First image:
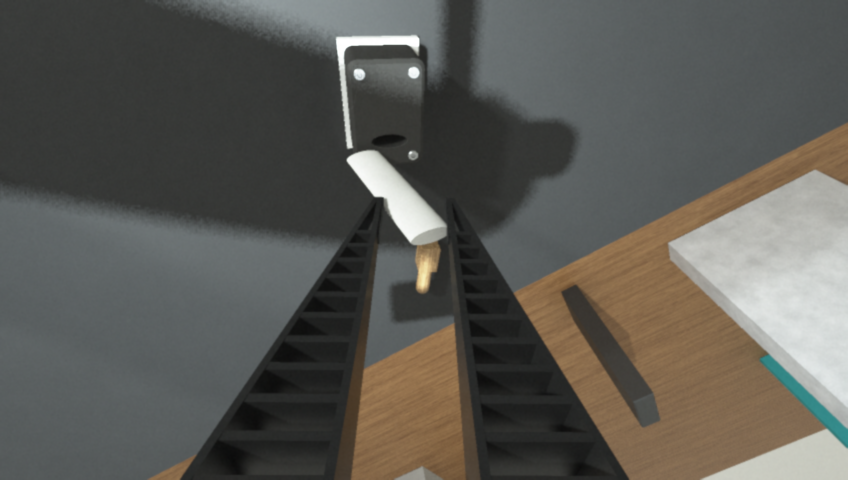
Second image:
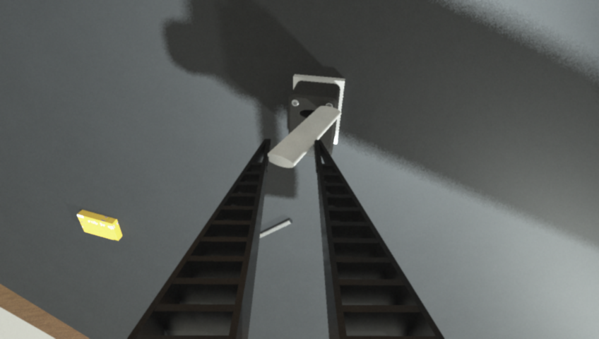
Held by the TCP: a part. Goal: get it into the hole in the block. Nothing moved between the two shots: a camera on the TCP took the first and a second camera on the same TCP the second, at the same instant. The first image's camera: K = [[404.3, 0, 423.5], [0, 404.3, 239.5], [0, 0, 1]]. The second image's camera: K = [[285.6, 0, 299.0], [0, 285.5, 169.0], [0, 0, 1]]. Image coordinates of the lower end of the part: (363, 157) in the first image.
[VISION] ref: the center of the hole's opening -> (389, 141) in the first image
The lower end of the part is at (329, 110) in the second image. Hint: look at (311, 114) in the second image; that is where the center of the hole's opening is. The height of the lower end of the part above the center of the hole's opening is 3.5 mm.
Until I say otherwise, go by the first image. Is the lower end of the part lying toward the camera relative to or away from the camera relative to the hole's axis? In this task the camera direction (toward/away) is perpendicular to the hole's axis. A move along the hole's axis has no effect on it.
Away

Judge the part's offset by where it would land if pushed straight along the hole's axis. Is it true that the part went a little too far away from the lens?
Yes

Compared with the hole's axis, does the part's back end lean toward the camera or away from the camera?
Away

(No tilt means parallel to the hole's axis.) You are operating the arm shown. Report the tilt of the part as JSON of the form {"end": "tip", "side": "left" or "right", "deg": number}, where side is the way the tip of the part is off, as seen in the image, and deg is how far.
{"end": "tip", "side": "left", "deg": 16}

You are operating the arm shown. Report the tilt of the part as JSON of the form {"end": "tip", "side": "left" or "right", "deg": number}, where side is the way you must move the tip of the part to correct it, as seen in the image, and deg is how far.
{"end": "tip", "side": "right", "deg": 16}
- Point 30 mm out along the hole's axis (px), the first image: (398, 169)
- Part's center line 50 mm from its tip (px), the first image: (408, 208)
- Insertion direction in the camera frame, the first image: [-0.20, -0.60, 0.77]
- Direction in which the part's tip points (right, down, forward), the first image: [-0.46, -0.56, 0.69]
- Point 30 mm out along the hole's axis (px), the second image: (303, 134)
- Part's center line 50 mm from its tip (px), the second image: (297, 143)
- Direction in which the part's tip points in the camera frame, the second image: [0.45, -0.52, 0.72]
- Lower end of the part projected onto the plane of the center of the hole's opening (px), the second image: (330, 108)
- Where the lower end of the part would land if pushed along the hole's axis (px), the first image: (363, 154)

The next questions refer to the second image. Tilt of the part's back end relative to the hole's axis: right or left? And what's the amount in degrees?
Left, 16°

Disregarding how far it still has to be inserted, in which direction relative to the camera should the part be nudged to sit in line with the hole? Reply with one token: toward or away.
away

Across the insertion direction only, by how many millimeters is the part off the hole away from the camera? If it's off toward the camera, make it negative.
-8.5 mm

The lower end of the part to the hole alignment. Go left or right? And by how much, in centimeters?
Left, 1.19 cm

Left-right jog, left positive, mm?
11.9 mm
